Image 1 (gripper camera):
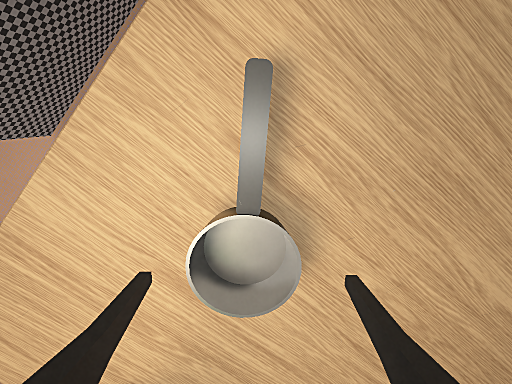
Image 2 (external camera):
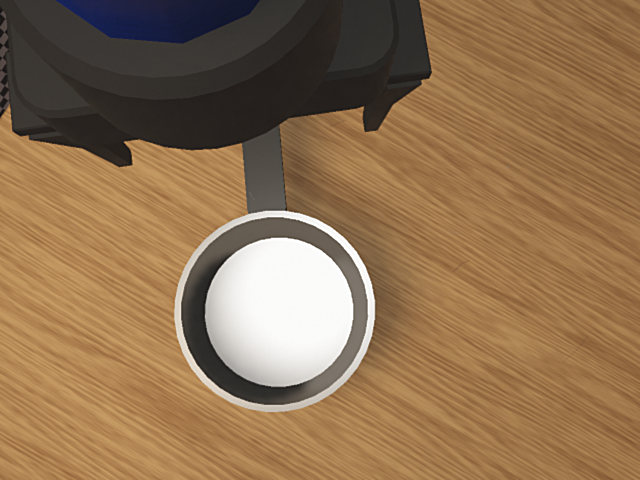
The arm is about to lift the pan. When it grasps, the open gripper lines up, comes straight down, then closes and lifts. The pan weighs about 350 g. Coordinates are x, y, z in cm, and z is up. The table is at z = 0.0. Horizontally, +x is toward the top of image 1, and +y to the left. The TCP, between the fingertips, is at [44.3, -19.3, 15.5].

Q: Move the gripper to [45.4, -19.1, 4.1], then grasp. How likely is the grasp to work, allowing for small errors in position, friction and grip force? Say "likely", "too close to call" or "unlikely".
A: too close to call
